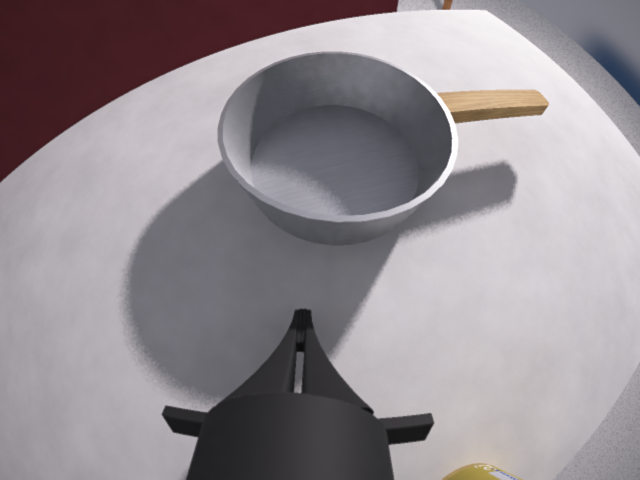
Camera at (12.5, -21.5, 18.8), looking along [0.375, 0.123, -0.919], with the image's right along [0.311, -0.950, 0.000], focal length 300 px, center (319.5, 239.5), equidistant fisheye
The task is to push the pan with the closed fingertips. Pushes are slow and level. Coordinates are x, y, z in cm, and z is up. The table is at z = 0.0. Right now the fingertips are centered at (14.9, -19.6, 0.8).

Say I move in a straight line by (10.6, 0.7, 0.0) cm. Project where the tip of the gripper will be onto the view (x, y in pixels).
(341, 171)

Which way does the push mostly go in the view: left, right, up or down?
up

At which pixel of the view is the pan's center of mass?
(348, 145)

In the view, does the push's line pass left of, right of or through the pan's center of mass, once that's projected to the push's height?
Through it

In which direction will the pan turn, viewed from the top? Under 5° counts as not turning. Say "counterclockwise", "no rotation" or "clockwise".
no rotation

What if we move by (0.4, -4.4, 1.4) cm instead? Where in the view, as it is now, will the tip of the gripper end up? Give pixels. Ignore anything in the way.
(378, 325)

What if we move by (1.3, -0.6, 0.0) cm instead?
(319, 296)

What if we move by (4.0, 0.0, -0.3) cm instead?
(323, 256)

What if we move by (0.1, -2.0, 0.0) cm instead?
(334, 322)
